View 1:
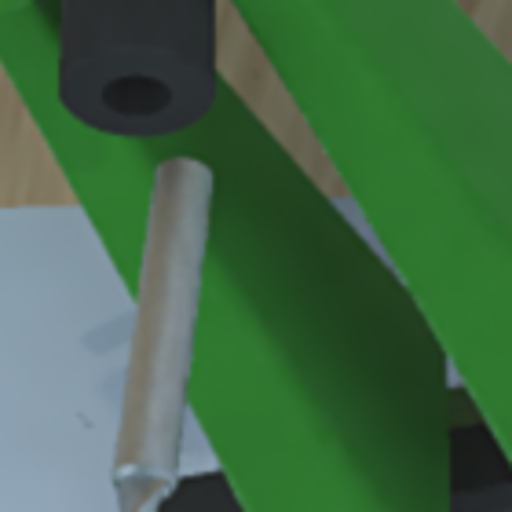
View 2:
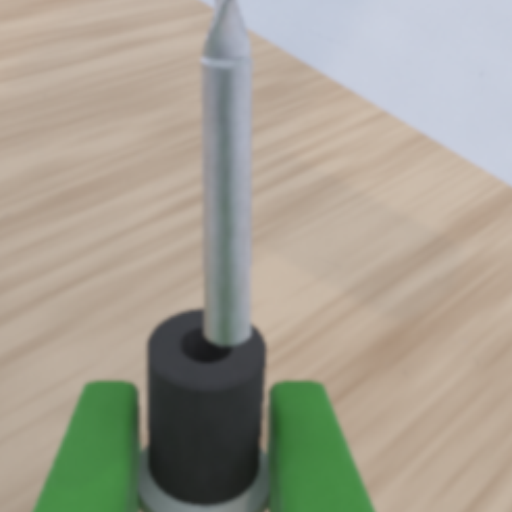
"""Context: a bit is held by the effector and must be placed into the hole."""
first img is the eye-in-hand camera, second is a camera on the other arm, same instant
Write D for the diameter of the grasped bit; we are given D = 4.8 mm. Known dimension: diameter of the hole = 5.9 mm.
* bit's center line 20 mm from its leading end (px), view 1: [158, 372]
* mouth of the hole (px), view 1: [136, 95]
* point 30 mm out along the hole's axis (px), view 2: [212, 103]
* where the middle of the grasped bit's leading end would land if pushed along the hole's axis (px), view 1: [185, 118]
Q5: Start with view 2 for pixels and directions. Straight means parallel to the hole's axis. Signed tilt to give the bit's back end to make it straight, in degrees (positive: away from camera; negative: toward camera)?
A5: -9°
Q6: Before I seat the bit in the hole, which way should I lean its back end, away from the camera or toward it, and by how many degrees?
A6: Toward the camera, by 9 degrees.
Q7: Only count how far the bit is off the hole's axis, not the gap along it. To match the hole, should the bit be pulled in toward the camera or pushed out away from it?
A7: Pushed out
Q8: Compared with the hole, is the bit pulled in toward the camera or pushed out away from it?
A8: Pulled in
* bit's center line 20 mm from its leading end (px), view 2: [226, 155]
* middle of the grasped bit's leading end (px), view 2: [227, 336]
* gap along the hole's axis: 5.5 mm
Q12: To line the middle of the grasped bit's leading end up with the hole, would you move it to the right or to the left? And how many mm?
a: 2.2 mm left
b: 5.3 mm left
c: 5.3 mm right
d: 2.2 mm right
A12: a
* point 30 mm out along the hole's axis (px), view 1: [129, 424]
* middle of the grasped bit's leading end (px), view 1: [184, 172]
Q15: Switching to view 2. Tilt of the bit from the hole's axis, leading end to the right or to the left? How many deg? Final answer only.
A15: right, 2°
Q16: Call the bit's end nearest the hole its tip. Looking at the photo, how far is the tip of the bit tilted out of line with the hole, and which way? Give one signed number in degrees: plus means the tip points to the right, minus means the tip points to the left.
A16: 2°
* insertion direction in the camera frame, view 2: [-0.02, 0.87, 0.50]
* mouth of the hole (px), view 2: [206, 344]
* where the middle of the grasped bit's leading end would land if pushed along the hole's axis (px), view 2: [226, 376]
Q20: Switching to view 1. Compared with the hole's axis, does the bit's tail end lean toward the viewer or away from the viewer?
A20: toward
